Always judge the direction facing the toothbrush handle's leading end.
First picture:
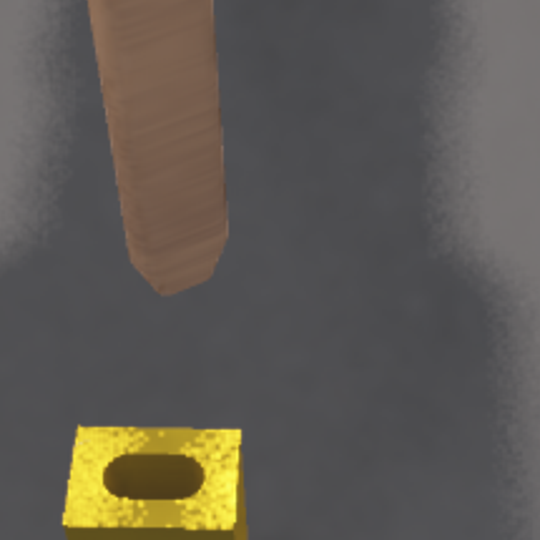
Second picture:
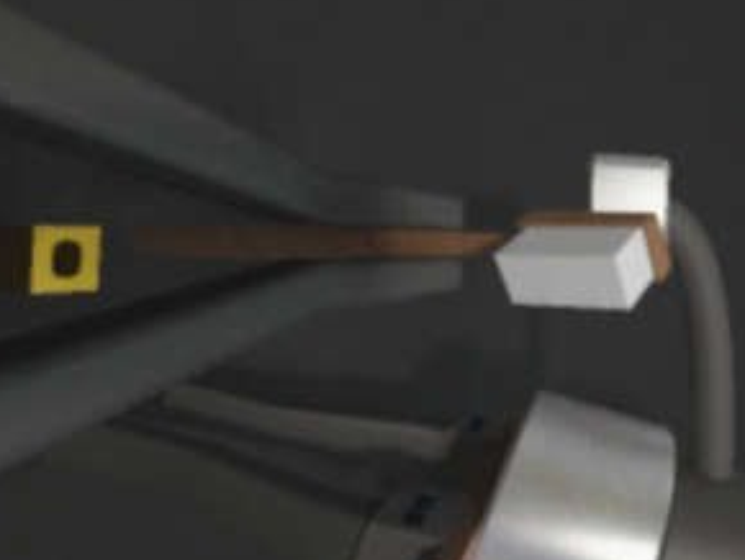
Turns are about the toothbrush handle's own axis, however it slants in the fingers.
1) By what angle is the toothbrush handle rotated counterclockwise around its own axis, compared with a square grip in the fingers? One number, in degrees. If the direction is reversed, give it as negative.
-30
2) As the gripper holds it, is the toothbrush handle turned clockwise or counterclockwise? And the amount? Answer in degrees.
Clockwise, 30°
